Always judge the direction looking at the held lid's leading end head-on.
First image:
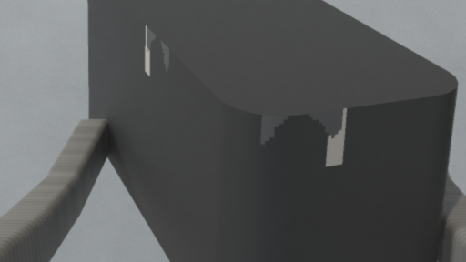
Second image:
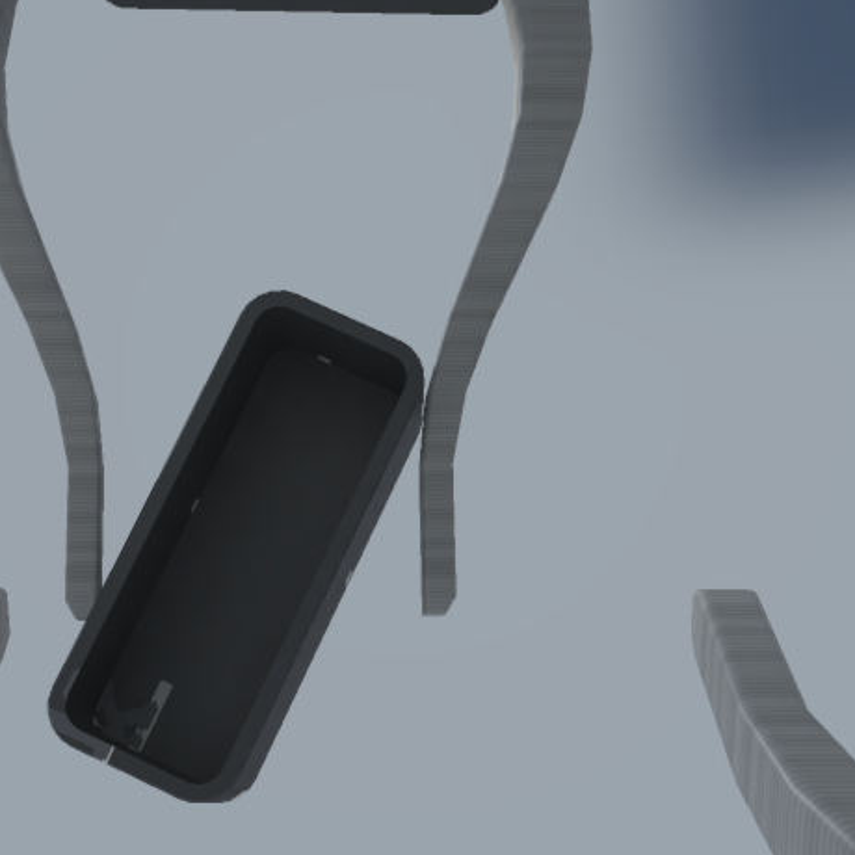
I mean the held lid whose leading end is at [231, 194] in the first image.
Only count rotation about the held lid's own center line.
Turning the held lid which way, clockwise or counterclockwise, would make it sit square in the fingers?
counterclockwise
